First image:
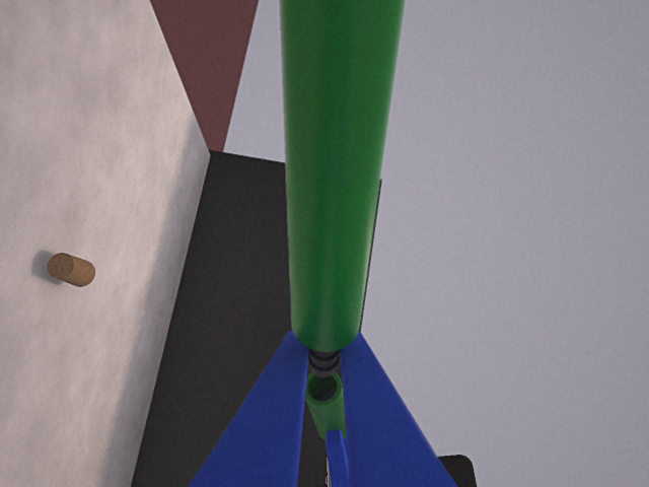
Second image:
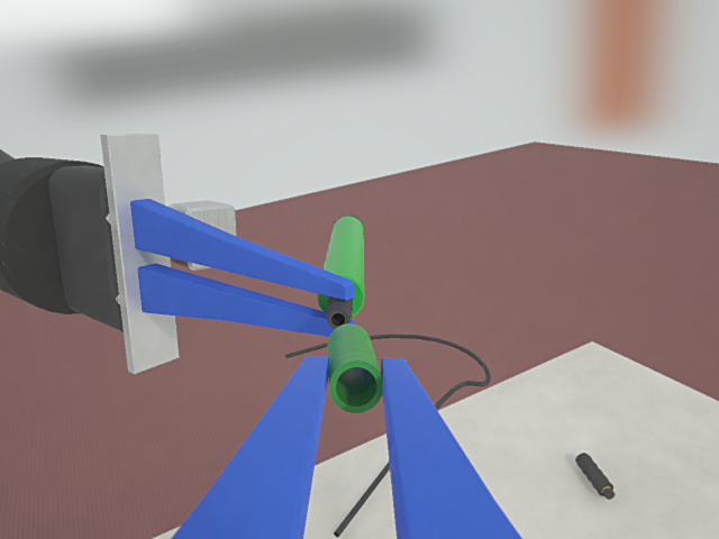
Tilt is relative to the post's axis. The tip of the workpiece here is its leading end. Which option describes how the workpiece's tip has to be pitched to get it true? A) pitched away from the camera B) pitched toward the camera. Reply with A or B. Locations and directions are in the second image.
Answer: B
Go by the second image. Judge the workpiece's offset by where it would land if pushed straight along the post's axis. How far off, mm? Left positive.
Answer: -3.5 mm
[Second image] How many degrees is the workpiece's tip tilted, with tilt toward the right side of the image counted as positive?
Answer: -3.3°
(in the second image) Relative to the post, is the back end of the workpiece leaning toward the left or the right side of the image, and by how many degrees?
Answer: Toward the right side, 3.3 degrees
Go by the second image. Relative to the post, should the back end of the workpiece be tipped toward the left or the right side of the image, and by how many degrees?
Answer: Toward the left side, 3.3 degrees
